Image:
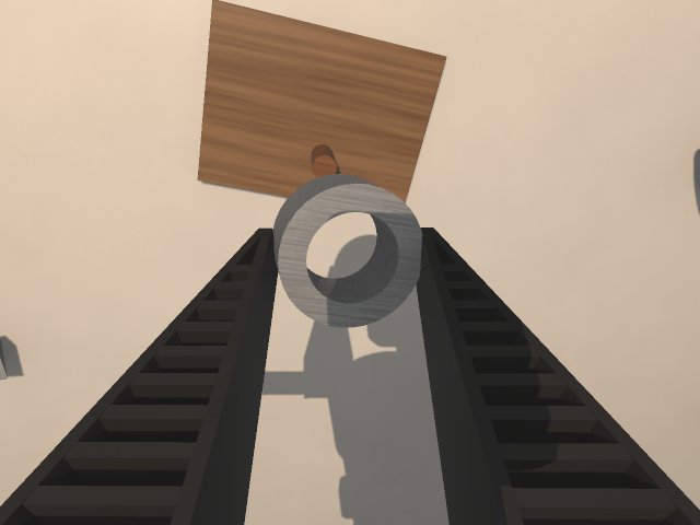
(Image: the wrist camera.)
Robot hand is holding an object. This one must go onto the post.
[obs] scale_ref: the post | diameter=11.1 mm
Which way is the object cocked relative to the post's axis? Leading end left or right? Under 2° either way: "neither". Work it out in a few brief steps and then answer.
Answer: Leading end at (337, 239)
10 mm back along its center line: (345, 249)
If it were straight, that would be at (339, 254)
The difference has a component of 5.6 px right
At about 3.9 px/mm, that's 5.6 / 3.9 = 1.4 mm
Its rear end leans asin(1.4 / 10) = 8° that way, so its leading end points left
So: left

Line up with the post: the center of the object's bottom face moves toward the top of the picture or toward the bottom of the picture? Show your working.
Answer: Leading end at (337, 239), post at (324, 168)
Gap along the axis ≈ 86.4 mm
Pushed straight on, it lands at (324, 166)
Its miss has a component of 2.1 px toward the top of the picture
Scale that way ≈ 2.23 px/mm
Offset = 2.1 / 2.23 = 0.9 mm
So: down

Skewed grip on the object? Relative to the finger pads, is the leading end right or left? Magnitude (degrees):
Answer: 13° left

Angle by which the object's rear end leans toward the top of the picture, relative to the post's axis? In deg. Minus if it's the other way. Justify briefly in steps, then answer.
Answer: Leading end at (337, 239)
10 mm back along its center line: (345, 249)
If it were straight, that would be at (339, 254)
The difference has a component of 4.5 px toward the top of the picture
At about 3.58 px/mm, that's 4.5 / 3.58 = 1.3 mm
Its rear end leans asin(1.3 / 10) = 7° that way, so its leading end points toward the bottom of the picture
So: 7

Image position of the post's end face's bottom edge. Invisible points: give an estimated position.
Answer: (324, 180)

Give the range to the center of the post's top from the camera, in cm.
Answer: 20.8 cm

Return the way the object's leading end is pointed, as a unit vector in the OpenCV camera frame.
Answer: [-0.21, -0.31, 0.93]

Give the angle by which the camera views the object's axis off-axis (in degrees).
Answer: 19

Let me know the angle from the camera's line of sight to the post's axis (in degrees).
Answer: 14
